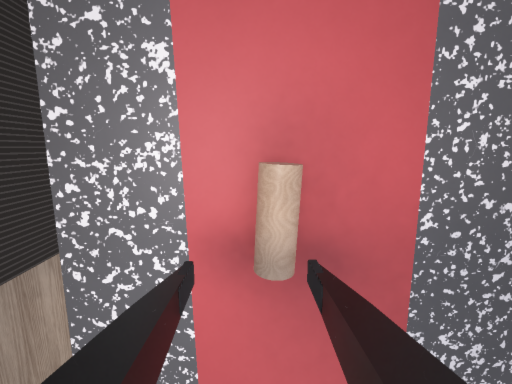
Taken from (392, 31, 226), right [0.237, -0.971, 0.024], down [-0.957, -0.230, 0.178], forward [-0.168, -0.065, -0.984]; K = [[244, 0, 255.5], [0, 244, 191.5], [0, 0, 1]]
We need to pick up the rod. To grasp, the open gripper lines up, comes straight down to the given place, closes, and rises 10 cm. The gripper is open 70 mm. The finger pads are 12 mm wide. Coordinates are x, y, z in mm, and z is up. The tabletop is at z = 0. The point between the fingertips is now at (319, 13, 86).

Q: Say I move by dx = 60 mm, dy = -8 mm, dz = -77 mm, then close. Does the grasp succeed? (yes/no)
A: yes

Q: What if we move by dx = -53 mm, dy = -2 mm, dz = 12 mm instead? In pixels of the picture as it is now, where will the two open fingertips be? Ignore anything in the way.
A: (175, 362) and (290, 359)
